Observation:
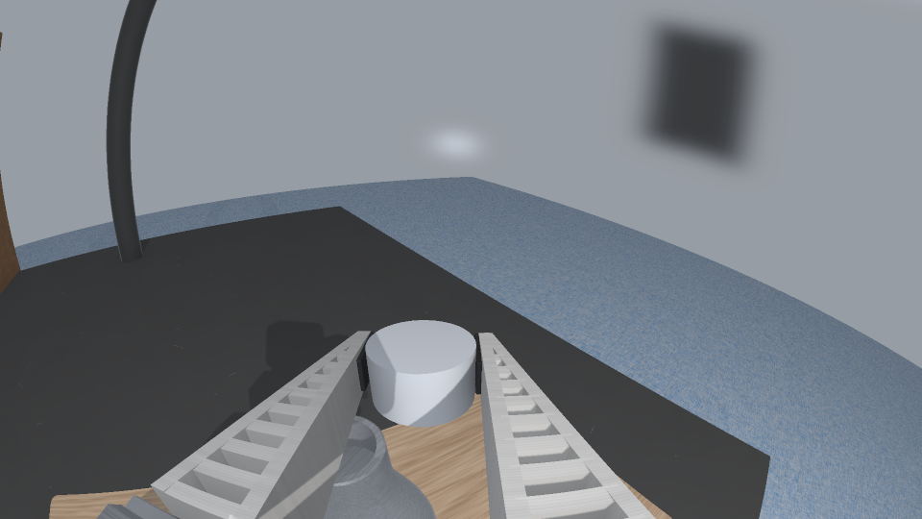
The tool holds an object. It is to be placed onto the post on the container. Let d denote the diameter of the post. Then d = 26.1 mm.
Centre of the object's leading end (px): (423, 393)
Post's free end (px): (337, 446)
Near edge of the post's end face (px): (340, 482)
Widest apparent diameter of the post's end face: 91 px
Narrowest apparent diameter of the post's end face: 67 px
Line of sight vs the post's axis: 43°
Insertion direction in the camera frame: [0.03, 0.94, 0.33]
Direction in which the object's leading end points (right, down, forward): [0.00, 0.97, 0.25]
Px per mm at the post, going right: 3.7
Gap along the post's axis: 2.9 mm
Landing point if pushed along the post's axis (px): (424, 401)
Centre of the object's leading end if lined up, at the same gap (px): (334, 439)

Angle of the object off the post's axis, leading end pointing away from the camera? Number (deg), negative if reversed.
-4

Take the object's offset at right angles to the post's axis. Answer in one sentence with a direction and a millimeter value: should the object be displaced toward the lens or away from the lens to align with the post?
It should be displaced 11.6 mm toward the lens.

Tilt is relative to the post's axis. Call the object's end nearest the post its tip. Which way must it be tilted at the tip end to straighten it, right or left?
right

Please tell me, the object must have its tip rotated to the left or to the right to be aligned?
To the right.
